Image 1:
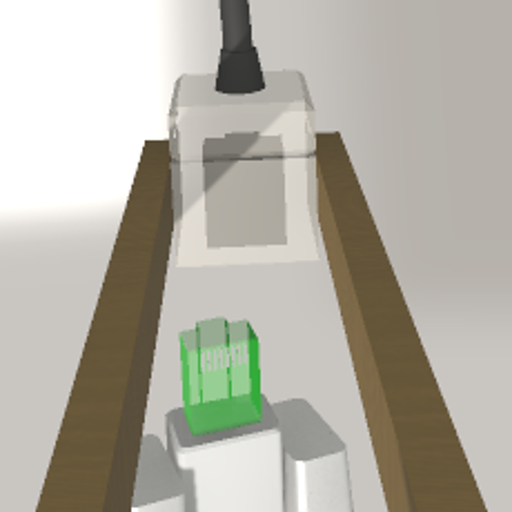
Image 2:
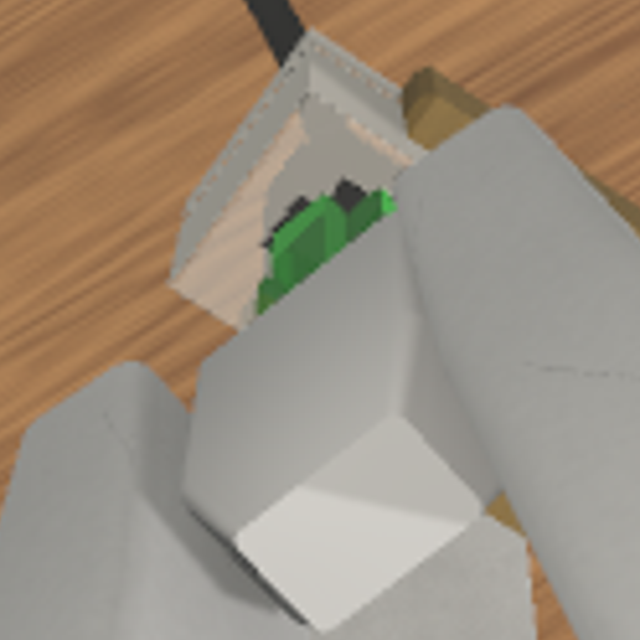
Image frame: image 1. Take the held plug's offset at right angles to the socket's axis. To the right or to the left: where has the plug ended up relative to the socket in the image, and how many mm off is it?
To the left, 5.2 mm
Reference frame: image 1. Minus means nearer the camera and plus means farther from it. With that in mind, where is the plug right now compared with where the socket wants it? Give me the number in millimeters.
+3.0 mm
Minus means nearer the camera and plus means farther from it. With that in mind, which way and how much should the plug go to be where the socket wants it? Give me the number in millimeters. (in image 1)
-3.0 mm
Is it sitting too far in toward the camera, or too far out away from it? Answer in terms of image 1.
Too far out away from it
